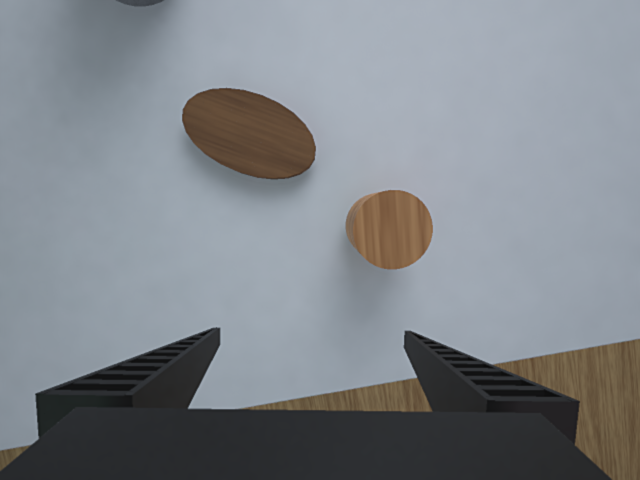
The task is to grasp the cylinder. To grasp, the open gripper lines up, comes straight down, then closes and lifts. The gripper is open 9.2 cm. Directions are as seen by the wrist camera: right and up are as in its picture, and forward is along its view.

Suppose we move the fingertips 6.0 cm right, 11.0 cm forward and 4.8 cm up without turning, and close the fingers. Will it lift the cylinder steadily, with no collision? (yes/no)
yes
